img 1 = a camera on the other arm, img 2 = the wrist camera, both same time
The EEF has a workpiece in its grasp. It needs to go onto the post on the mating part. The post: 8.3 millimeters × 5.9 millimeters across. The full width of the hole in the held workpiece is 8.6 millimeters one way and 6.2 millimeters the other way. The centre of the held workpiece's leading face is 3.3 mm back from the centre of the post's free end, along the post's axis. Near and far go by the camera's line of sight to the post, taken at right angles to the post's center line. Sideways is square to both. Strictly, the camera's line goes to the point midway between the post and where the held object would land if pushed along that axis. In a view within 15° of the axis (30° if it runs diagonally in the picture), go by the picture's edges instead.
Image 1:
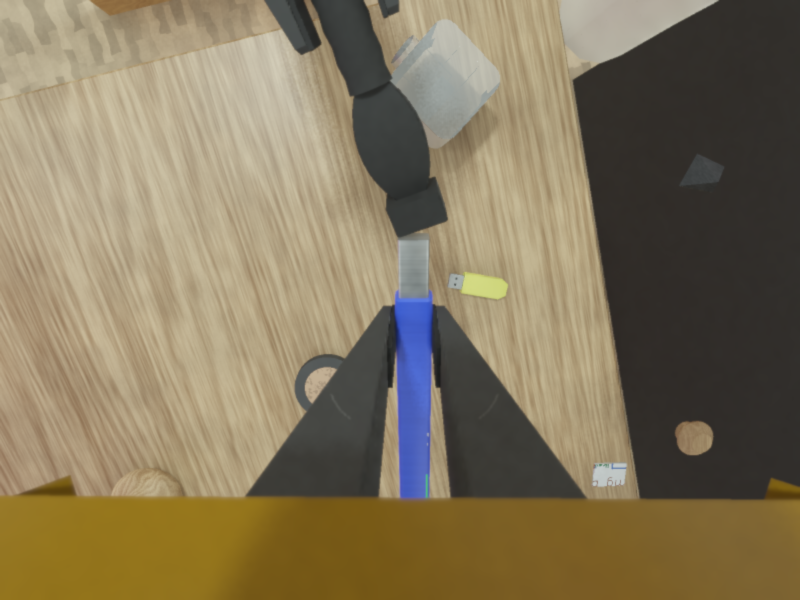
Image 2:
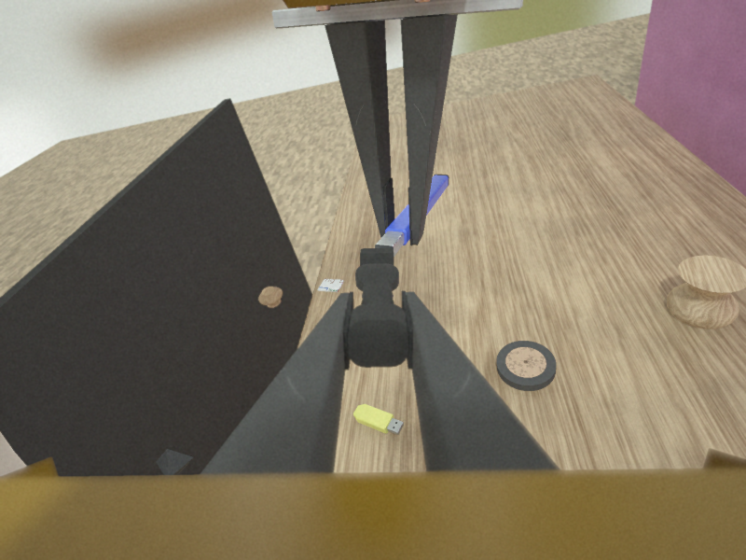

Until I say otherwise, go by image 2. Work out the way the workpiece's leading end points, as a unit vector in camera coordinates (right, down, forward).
[0.00, -0.32, 0.95]
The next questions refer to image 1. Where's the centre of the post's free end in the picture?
x=413, y=236
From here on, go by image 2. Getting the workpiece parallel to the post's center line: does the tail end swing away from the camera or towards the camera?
away
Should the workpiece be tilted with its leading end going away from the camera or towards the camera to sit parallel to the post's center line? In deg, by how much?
towards, 19.1 degrees
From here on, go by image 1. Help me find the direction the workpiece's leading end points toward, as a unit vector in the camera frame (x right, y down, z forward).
[0.35, 0.77, 0.54]
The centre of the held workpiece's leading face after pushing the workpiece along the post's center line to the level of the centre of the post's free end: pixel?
x=421, y=232
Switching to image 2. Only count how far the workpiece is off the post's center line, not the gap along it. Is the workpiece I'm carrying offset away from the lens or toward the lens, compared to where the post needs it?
It's offset away from the lens.
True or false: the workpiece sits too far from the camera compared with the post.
True
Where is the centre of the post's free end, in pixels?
x=384, y=251
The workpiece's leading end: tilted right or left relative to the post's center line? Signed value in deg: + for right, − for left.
-10.2
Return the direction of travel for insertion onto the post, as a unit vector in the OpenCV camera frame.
[0.33, -0.44, 0.83]
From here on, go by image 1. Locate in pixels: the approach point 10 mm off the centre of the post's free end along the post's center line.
x=413, y=198
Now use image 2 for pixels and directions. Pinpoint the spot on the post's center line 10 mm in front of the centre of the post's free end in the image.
x=376, y=261
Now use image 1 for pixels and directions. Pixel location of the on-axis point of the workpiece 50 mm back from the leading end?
x=342, y=11
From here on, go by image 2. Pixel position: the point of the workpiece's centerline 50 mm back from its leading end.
x=377, y=305
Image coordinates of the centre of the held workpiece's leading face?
x=377, y=261
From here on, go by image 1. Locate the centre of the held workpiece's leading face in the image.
x=421, y=220
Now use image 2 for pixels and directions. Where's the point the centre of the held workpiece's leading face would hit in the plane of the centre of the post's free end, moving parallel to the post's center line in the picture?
x=379, y=258
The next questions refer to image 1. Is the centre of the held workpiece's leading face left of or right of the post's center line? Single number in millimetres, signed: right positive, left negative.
2.2
